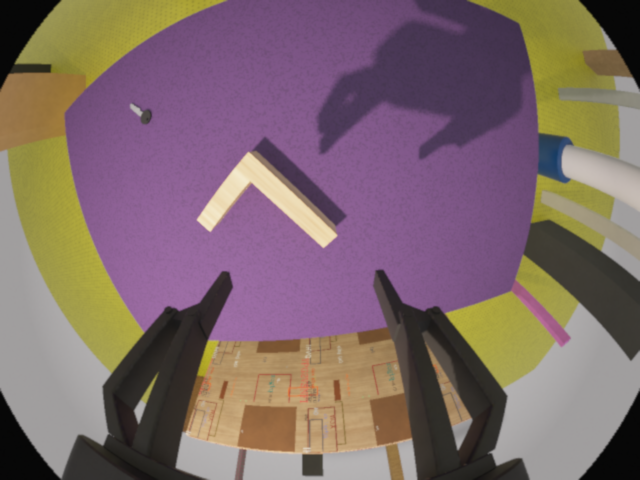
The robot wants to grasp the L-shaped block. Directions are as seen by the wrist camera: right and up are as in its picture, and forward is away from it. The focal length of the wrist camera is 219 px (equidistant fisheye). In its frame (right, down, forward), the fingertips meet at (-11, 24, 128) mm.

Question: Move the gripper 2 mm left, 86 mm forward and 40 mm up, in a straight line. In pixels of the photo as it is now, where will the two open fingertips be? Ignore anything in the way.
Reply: (262, 224) and (351, 223)

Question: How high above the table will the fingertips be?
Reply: 46 mm

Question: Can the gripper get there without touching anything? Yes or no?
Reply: Yes
